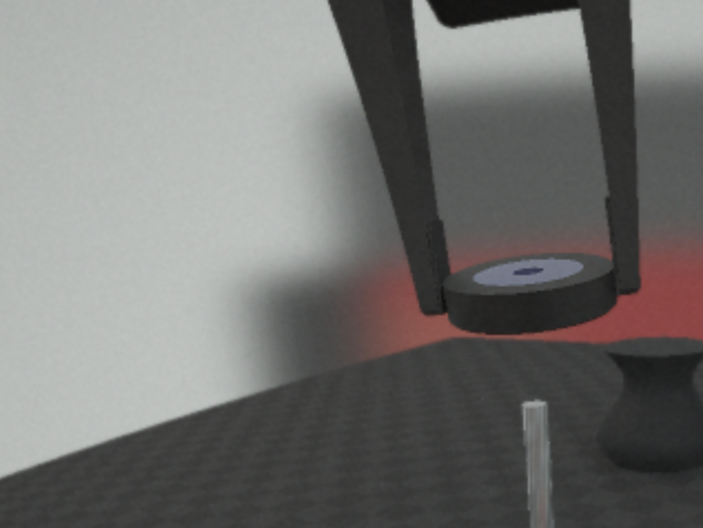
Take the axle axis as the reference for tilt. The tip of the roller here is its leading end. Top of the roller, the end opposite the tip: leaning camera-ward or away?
Camera-ward
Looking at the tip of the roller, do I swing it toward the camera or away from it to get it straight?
Toward
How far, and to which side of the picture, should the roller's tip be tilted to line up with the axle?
3° to the left
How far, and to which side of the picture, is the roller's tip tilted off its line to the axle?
3° to the right
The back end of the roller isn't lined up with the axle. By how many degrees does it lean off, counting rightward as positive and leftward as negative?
-3°
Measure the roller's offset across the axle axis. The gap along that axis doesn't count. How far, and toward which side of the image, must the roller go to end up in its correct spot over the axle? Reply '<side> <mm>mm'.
left 1.4mm
